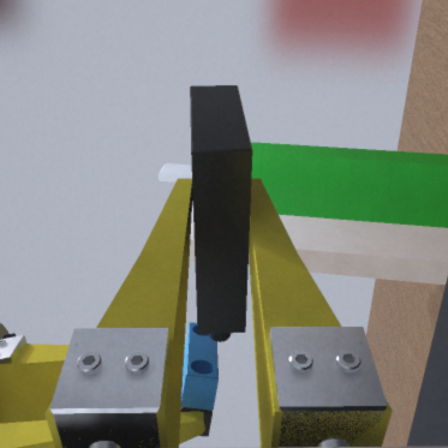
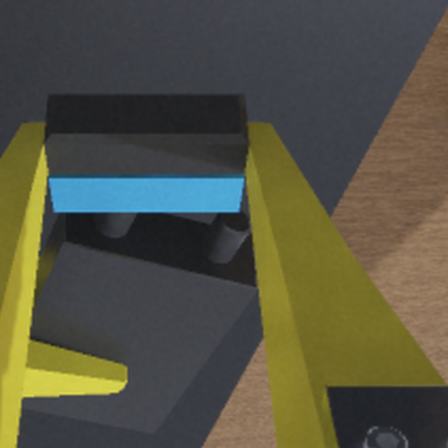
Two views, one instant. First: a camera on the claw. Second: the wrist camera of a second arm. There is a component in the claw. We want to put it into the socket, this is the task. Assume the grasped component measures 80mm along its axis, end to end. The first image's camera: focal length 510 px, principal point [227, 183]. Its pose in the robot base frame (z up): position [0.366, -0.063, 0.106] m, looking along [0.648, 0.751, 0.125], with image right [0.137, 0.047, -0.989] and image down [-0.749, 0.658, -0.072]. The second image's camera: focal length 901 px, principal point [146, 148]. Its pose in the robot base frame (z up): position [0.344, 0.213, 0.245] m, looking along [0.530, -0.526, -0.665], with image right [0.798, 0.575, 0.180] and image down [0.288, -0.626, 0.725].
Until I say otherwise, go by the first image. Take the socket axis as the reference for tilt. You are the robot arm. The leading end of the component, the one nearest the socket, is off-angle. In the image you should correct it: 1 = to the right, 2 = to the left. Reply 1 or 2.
2
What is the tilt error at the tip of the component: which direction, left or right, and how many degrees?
Right, 7°
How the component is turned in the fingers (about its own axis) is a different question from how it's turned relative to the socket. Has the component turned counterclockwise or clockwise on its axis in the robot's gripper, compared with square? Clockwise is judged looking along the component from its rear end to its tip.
Counterclockwise
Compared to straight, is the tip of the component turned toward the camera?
No
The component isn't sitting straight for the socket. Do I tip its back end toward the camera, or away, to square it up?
Away
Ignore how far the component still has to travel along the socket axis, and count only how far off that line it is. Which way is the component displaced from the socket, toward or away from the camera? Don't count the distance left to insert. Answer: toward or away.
away
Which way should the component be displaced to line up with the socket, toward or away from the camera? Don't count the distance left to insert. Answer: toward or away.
toward
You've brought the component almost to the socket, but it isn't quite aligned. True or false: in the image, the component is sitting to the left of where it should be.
False
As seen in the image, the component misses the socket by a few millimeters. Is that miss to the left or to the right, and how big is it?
To the right, 3 mm
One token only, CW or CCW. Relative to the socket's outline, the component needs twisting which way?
CW
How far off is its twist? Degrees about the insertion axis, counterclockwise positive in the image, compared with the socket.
+3
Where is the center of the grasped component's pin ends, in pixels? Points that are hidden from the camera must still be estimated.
[218, 308]
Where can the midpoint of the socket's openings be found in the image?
[202, 347]
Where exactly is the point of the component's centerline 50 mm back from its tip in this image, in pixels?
[217, 198]
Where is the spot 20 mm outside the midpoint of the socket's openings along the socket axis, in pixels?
[211, 297]
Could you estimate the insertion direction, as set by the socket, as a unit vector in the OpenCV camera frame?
[-0.16, 0.96, 0.22]
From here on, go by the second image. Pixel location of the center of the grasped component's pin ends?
[181, 205]
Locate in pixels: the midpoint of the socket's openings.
[146, 189]
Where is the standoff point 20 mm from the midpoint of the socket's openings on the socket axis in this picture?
[146, 240]
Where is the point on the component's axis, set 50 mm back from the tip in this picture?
[110, 333]
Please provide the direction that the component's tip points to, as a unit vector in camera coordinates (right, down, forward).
[0.33, -0.67, -0.66]
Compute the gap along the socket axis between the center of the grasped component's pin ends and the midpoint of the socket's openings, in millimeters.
12 mm
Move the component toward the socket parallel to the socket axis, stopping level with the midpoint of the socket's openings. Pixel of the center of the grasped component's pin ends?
[183, 172]
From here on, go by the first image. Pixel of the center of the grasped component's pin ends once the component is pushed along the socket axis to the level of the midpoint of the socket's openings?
[213, 338]
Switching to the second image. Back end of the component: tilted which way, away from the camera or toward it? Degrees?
Toward the camera, 10°
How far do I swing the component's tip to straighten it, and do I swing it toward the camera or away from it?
10°, toward the camera
